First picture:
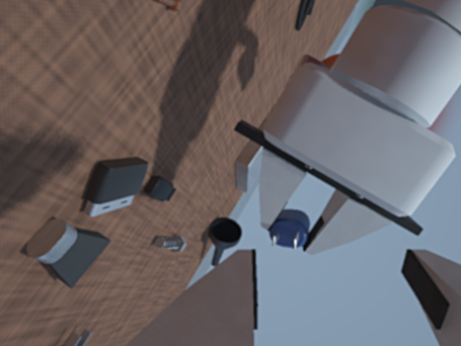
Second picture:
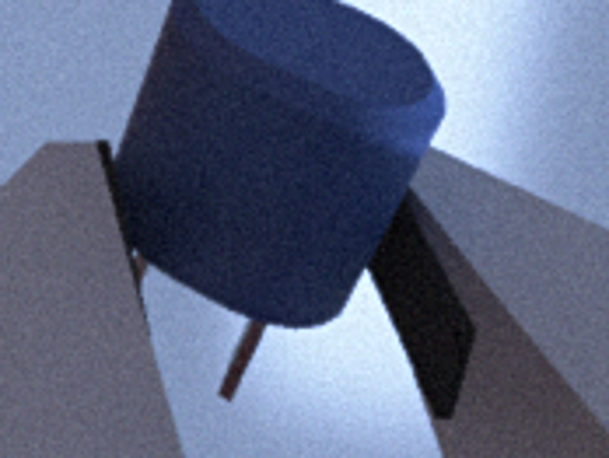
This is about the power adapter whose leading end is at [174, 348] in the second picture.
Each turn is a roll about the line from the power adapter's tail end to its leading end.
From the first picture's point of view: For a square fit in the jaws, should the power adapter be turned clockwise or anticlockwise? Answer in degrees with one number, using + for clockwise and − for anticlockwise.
29

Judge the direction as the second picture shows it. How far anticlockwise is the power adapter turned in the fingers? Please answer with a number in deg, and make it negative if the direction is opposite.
-29

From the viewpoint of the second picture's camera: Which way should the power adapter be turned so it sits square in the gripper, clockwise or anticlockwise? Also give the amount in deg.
29 degrees anticlockwise

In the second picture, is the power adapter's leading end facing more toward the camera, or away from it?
away

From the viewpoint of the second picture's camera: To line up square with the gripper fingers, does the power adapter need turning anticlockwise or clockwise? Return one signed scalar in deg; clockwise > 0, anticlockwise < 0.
-29
